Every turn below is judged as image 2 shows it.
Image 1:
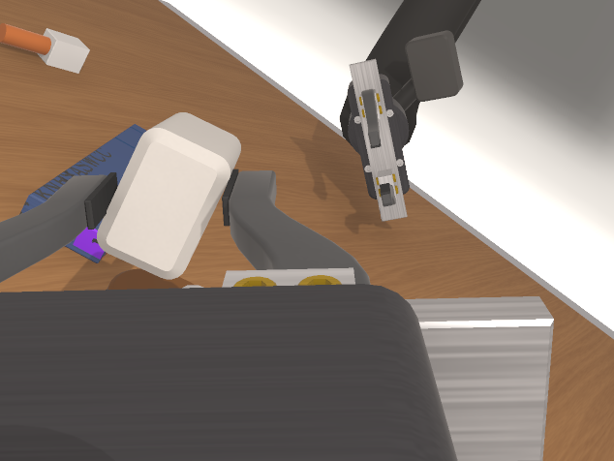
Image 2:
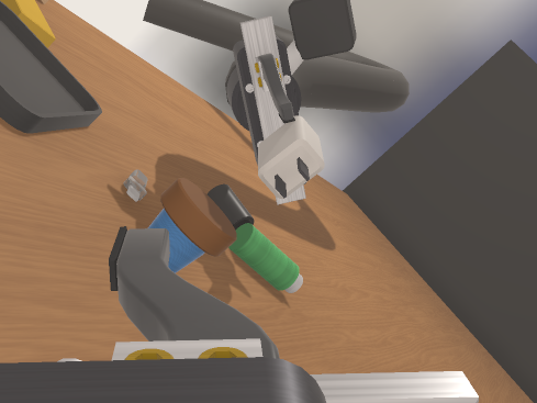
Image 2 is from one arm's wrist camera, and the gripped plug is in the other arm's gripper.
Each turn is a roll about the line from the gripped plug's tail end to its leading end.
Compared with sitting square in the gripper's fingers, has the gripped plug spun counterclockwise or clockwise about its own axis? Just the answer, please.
counterclockwise
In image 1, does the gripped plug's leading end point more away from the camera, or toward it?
away
